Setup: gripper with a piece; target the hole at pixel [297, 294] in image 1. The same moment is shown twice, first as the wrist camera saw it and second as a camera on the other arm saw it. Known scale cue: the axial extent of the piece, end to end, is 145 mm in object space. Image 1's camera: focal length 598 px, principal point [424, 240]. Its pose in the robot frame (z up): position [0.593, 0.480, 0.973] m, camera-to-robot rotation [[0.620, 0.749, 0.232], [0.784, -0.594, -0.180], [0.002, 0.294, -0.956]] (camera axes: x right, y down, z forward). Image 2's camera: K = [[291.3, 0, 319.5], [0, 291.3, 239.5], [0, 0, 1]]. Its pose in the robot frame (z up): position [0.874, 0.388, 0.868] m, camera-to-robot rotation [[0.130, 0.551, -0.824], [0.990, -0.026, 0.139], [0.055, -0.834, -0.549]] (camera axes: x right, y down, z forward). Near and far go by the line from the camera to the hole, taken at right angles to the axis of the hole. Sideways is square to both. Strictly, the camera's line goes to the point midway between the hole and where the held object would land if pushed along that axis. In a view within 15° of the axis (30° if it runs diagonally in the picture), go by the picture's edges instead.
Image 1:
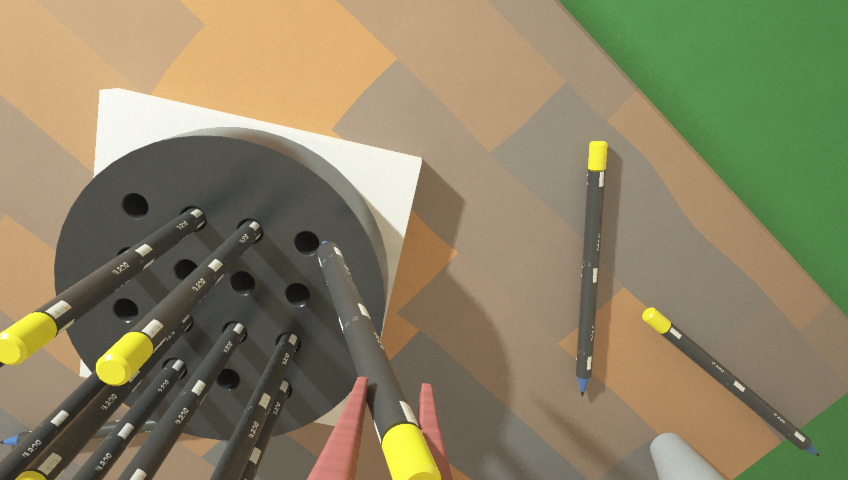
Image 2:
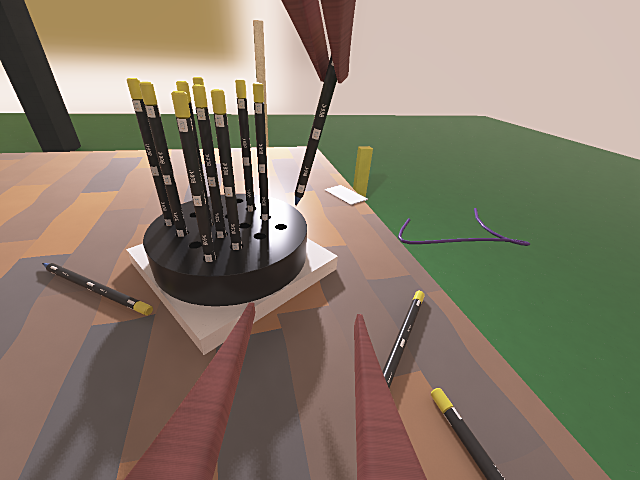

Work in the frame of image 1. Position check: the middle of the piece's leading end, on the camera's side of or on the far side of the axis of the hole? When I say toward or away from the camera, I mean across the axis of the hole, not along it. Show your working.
Image 1: leading end at [324, 241], hole at [297, 294]
Image 2: leading end at [295, 206], hole at [260, 235]
Let g be the gap along the axis, d the offset away from image 1's camera, and s the offset to the right in image 1
s ≈ -0.6 mm
In image 1 it looks -23.9 mm out along the axis: 0.42 g + 0.91 d = -23.9
In image 2 it looks 26.0 mm out along the axis: 0.84 g - 0.17 d - 0.51 s = 26.0
Solving: g = 23.1 mm, d = -36.9 mm
So: camera's side
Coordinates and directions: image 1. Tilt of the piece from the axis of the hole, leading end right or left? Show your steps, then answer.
Leading end at [324, 241]
50 mm back along its center line: [342, 289]
If it were straight, that would be at [299, 286]
The difference has a component of 39.1 px right
At about 3.08 px/mm, that's 39.1 / 3.08 = 12.7 mm
Its rear end leans asin(12.7 / 50) = 15° that way, so its leading end points left
So: left
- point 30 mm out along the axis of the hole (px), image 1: [282, 322]
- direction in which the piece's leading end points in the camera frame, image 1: [-0.27, -0.31, 0.91]
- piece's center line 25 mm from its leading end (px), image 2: [301, 184]
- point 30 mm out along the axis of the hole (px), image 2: [258, 207]
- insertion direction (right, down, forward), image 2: [-0.05, 0.83, 0.55]
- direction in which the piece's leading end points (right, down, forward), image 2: [-0.27, 0.70, 0.66]
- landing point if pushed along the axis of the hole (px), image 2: [295, 227]
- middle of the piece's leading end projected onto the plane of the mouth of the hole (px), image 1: [332, 226]
